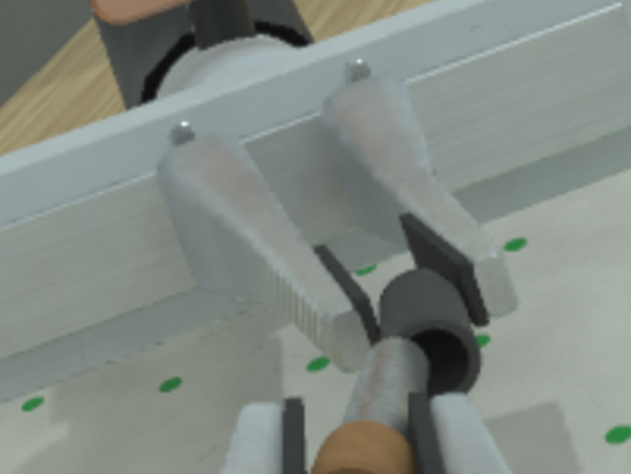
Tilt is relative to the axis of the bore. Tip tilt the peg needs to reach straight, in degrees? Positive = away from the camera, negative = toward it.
-2°
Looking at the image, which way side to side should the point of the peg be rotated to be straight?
Left
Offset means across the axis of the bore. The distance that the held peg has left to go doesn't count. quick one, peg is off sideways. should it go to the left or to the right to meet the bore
to the right
